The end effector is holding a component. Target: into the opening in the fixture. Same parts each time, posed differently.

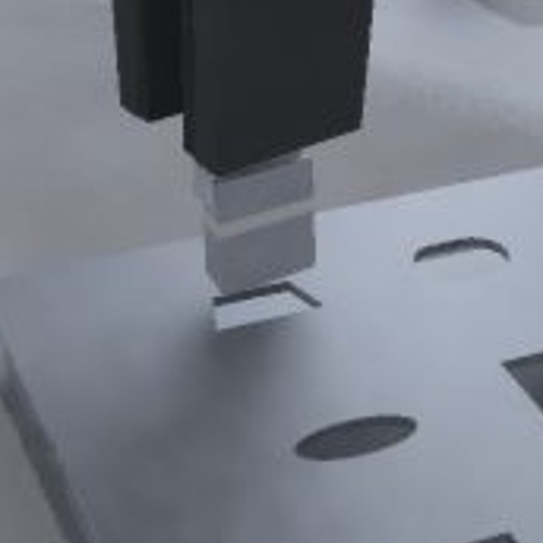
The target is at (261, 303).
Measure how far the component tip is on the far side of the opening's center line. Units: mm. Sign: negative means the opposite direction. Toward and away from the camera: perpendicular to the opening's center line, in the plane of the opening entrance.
2.5
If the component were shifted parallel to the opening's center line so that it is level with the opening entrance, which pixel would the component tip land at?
(254, 292)
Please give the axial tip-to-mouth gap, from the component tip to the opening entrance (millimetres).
3.0

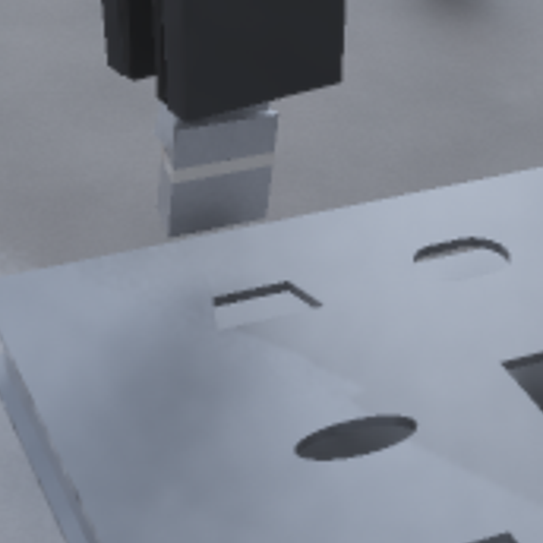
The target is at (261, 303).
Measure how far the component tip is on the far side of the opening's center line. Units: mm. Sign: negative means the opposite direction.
7.8
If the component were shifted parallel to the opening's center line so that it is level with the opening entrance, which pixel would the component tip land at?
(205, 270)
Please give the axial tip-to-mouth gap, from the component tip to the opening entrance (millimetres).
8.4

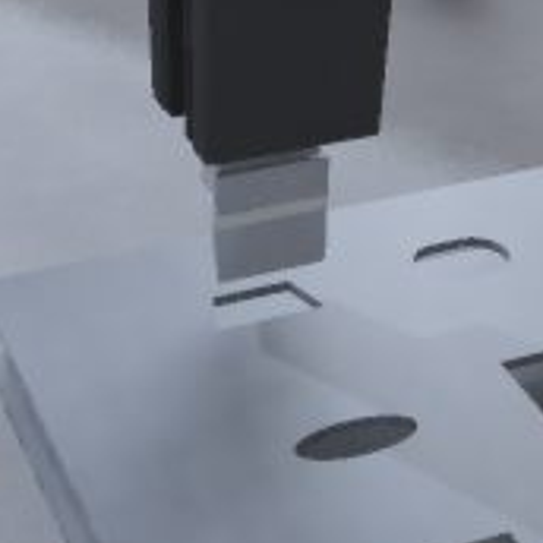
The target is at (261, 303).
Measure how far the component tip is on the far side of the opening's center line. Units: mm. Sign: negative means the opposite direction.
0.0
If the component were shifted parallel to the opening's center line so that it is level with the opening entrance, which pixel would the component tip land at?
(261, 303)
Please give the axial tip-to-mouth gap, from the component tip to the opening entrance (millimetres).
6.9

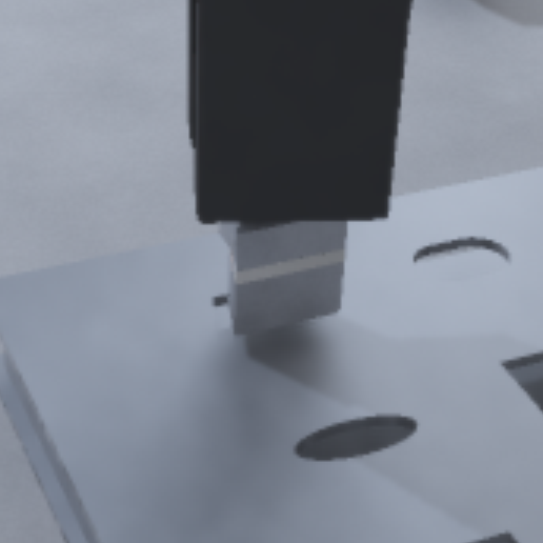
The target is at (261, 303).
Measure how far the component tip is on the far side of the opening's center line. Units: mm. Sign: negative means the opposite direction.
-4.2
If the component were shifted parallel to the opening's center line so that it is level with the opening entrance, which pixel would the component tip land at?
(276, 322)
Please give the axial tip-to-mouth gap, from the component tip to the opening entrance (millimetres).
1.8

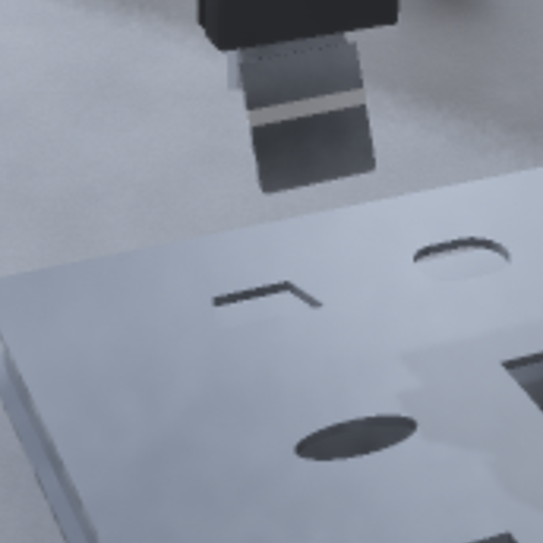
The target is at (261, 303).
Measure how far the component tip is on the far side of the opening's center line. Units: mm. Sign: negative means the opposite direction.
-6.5
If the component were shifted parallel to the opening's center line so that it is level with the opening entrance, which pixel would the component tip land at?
(304, 333)
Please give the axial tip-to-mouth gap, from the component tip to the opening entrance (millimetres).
22.4

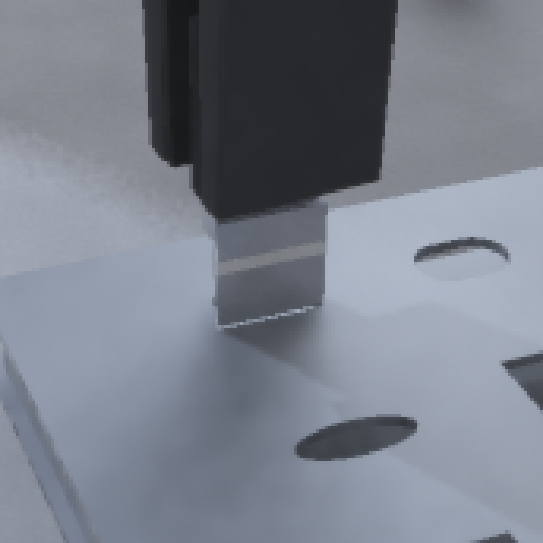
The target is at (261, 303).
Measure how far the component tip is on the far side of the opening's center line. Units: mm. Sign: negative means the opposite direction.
0.0
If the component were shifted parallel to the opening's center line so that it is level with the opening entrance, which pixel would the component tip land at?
(261, 303)
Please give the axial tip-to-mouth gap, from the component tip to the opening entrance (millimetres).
0.2

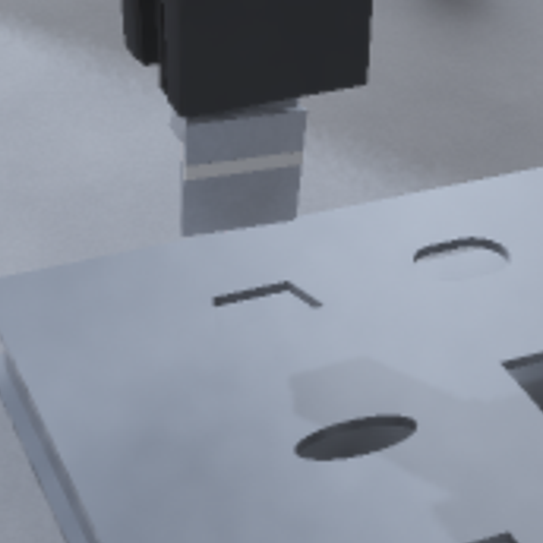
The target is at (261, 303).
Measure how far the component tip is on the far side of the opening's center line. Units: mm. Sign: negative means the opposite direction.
-5.8
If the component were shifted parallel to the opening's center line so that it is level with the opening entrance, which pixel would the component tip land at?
(229, 328)
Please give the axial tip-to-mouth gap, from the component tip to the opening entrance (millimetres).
17.1

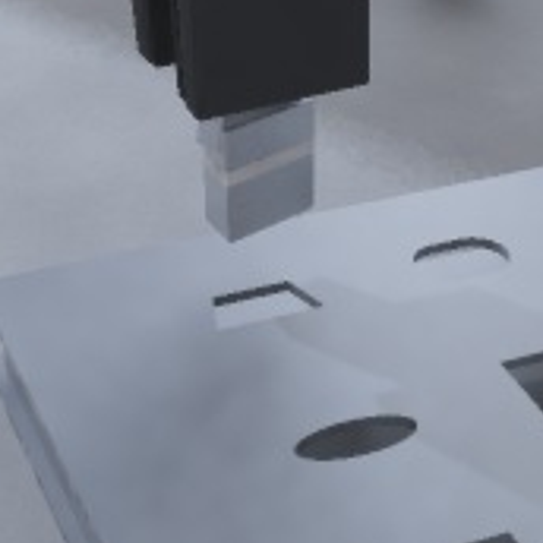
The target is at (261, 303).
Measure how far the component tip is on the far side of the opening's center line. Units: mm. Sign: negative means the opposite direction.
6.0
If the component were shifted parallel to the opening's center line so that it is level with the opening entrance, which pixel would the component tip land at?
(253, 277)
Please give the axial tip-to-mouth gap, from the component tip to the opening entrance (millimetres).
9.4
